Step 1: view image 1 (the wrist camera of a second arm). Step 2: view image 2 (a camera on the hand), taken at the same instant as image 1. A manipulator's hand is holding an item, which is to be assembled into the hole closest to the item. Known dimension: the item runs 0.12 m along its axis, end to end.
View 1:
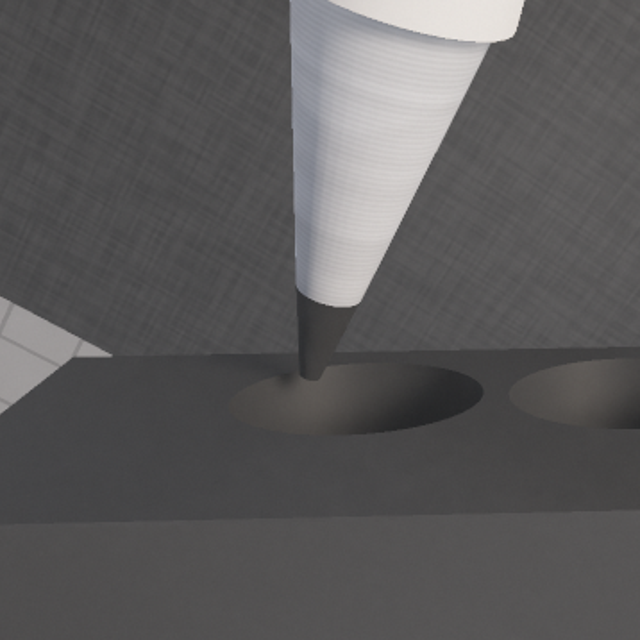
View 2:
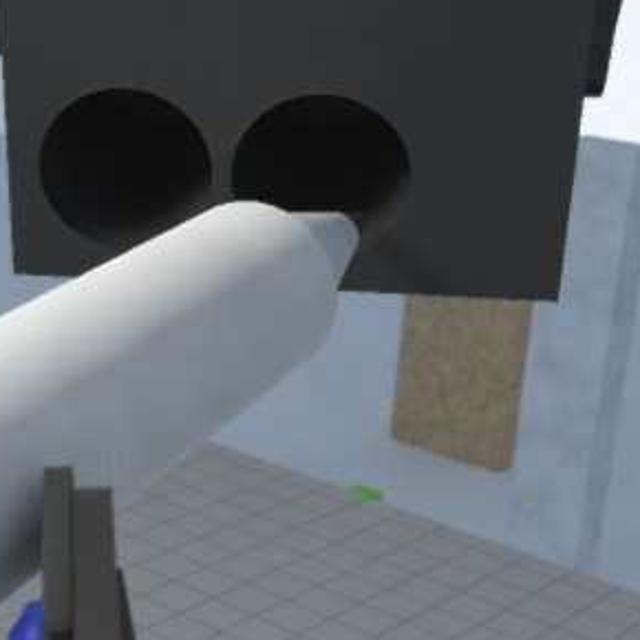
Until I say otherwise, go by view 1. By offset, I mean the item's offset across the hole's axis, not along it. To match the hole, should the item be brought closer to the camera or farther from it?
Closer
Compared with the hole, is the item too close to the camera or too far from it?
Too far
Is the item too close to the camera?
No.
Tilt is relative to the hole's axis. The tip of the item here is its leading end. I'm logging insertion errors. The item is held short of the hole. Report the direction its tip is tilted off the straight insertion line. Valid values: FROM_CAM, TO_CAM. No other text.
FROM_CAM
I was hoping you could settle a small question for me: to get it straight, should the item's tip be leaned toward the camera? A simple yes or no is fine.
Yes
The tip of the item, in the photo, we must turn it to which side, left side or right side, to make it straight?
right
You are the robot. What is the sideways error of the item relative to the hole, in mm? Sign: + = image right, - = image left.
-3.9 mm
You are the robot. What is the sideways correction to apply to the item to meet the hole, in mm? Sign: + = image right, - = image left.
+3.9 mm
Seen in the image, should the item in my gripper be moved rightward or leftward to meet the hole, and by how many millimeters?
Rightward, 3.9 mm
